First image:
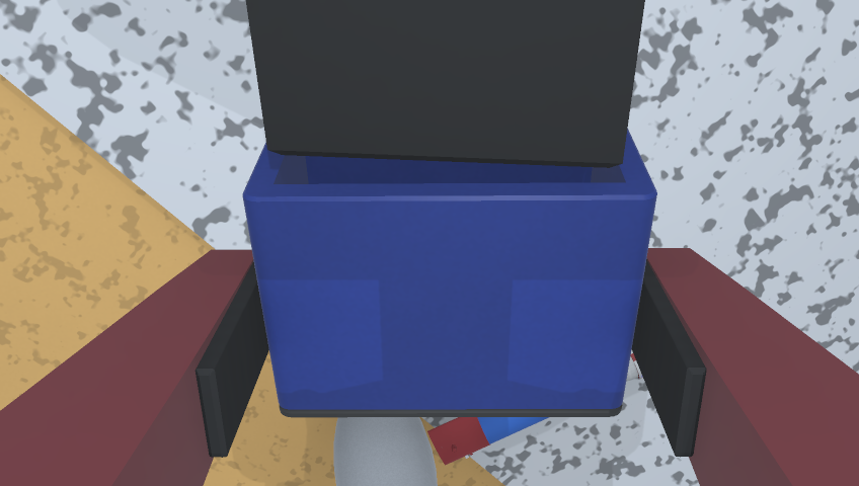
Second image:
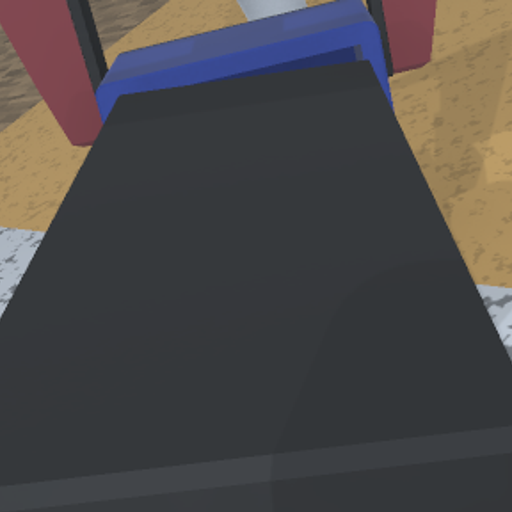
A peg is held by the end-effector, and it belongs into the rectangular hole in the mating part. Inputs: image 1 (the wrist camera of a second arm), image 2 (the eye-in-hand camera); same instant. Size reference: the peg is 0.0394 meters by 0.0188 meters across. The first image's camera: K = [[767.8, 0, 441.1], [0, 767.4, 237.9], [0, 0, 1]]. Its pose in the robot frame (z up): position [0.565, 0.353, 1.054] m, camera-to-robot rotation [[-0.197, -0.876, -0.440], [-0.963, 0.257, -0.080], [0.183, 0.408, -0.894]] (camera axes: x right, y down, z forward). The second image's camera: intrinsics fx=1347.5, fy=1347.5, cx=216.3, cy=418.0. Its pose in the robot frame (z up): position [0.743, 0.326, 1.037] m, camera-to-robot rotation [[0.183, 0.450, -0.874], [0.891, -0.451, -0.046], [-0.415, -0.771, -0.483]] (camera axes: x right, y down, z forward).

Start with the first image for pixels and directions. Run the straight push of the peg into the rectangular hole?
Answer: No. Twist the peg 5 degrees counterclockwise, as seen from its back end. Then push it straight in.
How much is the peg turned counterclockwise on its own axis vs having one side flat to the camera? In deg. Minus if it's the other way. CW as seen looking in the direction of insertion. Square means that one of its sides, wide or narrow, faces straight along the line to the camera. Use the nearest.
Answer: -5
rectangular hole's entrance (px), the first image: [449, 145]
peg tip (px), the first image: [449, 130]
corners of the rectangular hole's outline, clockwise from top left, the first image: [300, 114], [598, 113], [626, 182], [273, 184]
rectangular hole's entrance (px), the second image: [250, 132]
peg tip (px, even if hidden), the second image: [251, 135]
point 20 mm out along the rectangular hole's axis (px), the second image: [250, 160]
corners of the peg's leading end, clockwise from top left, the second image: [128, 100], [361, 67], [371, 169], [145, 200]
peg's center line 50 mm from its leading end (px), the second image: [248, 217]
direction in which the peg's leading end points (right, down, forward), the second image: [0.03, -0.40, 0.92]
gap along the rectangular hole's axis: 2.0 mm
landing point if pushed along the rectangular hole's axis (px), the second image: [251, 132]
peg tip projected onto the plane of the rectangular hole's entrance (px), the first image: [449, 145]
